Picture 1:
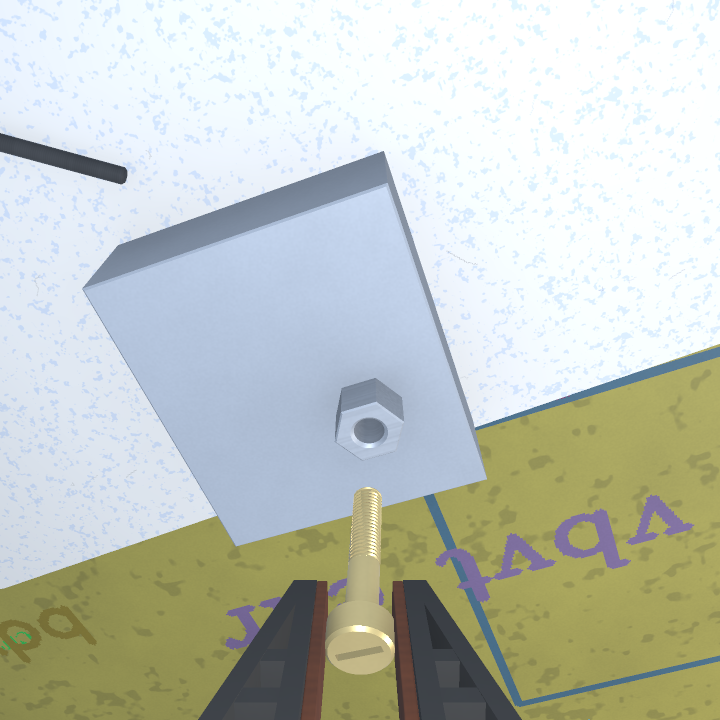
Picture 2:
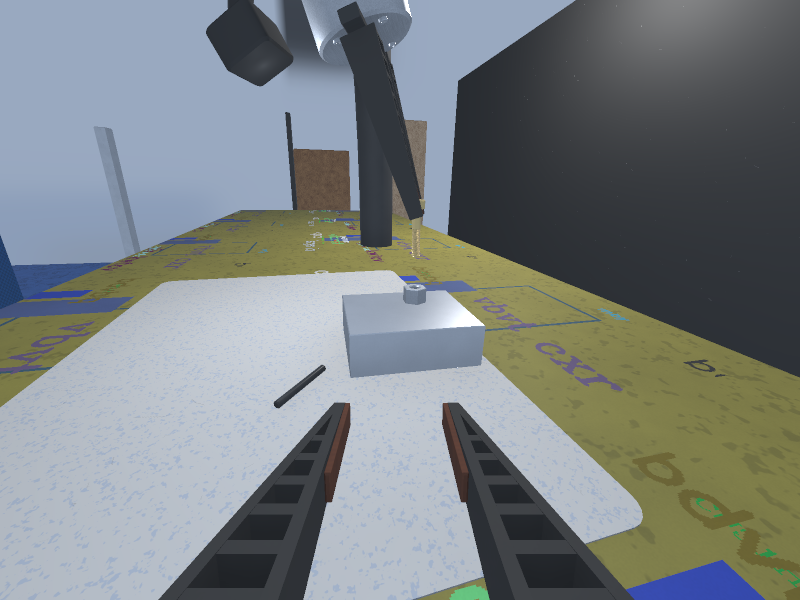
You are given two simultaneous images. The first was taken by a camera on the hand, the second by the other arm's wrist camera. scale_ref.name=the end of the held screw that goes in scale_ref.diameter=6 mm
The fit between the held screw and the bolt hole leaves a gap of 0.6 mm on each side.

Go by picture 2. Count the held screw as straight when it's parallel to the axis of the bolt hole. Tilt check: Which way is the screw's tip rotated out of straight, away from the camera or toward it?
The tip is rotated 3° away from the camera.
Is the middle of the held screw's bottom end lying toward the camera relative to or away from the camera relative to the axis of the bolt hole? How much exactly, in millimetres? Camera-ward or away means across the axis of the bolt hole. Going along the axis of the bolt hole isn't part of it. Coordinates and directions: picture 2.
0.5 mm toward
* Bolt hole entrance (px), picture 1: [369, 433]
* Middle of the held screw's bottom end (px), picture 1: [367, 497]
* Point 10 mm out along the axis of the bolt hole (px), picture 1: [369, 459]
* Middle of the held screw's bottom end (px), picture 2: [415, 256]
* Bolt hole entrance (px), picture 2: [414, 286]
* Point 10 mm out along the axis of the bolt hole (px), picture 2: [415, 273]
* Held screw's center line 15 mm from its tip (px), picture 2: [416, 234]
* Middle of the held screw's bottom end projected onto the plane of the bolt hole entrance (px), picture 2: [414, 287]
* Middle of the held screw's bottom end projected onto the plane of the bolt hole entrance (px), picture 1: [366, 432]
